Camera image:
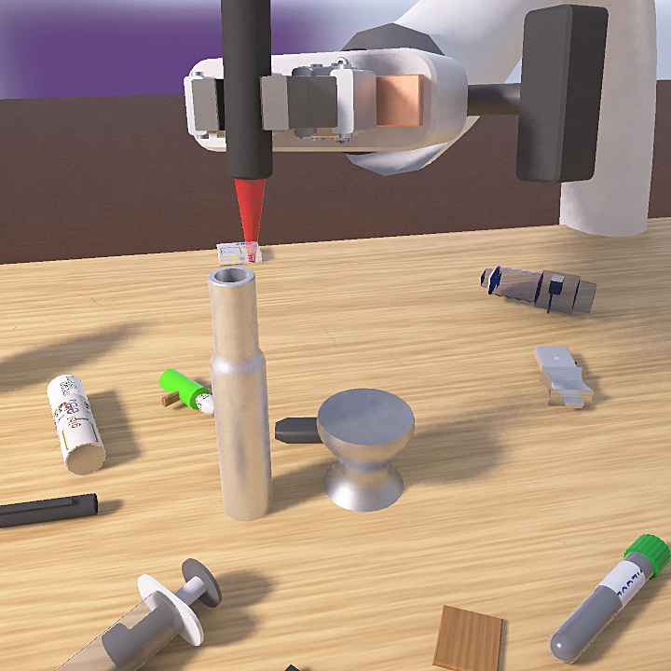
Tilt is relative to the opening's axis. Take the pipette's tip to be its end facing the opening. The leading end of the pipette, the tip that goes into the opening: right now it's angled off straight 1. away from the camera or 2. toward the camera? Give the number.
2
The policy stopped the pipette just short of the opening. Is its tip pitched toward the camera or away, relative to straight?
Its tip is pitched toward the camera.
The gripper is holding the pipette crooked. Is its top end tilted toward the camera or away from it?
away
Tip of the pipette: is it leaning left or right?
Left.
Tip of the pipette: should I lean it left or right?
Right.
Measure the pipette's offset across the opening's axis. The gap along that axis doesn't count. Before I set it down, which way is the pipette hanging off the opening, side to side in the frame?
Right
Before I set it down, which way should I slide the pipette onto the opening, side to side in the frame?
Left
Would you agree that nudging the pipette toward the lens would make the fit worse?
Yes
